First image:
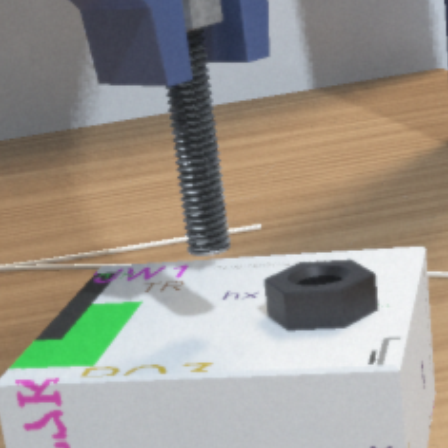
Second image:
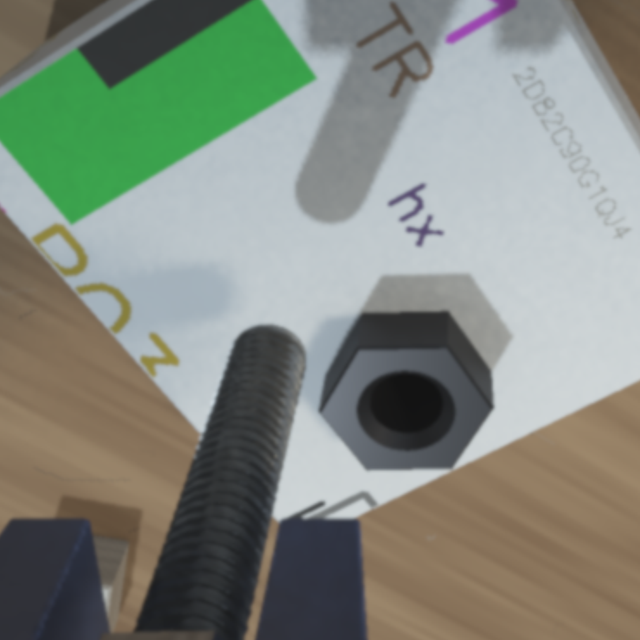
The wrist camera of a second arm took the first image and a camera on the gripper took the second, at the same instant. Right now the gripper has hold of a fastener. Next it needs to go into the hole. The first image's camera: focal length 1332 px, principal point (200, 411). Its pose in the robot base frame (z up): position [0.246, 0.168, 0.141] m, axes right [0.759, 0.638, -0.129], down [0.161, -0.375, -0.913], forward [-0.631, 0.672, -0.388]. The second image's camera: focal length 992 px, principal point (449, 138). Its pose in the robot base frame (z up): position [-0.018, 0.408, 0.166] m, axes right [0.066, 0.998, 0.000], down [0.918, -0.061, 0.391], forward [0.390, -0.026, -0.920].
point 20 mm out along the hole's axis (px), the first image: (310, 188)
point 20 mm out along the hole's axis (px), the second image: (399, 515)
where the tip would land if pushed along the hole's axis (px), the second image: (280, 314)
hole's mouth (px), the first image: (319, 275)
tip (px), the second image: (269, 354)
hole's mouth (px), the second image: (406, 411)
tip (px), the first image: (209, 249)
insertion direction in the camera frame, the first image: [0.13, 0.91, 0.39]
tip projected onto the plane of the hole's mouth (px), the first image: (214, 289)

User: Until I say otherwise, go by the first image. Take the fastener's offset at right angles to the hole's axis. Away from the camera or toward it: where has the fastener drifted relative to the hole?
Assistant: Toward it
